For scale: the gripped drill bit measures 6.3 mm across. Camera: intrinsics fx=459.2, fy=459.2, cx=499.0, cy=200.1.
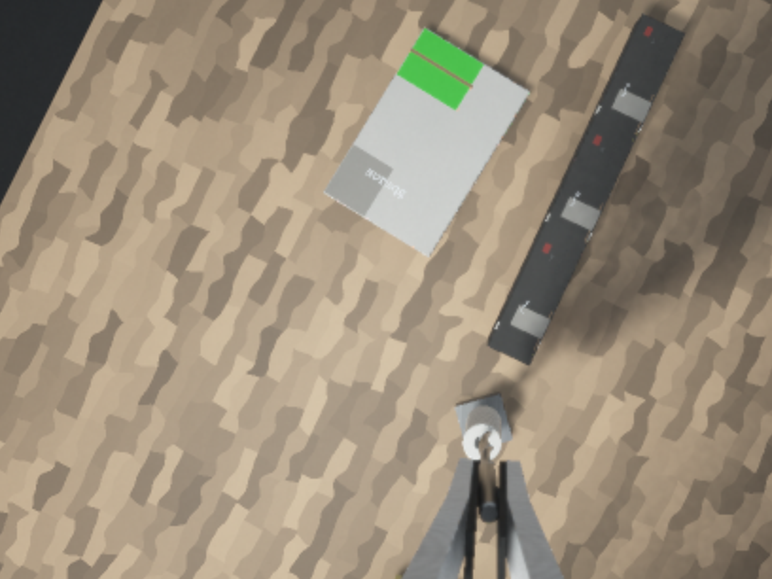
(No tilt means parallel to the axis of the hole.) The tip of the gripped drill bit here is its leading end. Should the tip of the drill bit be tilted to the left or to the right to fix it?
The tip should be tilted to the right.
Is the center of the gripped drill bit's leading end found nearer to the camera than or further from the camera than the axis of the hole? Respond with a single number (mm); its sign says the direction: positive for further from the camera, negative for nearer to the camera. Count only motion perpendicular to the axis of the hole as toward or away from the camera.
-4
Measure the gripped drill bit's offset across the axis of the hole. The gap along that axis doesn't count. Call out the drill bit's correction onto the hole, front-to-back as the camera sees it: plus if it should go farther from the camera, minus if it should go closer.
+4 mm
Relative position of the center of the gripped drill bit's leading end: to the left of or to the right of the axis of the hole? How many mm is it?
right, 1 mm
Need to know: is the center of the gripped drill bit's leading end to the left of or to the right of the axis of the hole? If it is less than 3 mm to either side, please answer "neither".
neither
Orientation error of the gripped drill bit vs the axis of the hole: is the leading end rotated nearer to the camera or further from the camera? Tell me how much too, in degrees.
further, 7°
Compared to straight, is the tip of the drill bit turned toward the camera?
No
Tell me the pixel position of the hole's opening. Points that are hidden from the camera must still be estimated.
[482, 443]
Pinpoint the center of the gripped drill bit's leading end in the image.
[485, 435]
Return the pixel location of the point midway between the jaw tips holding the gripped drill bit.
[488, 482]
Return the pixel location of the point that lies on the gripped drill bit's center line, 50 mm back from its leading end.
[488, 495]
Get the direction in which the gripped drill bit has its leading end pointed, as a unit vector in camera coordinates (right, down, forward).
[-0.05, 0.12, 0.99]
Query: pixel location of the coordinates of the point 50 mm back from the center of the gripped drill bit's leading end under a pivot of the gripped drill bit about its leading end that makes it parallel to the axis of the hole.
[480, 514]
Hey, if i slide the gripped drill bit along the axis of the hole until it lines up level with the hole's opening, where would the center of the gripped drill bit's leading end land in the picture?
[485, 433]
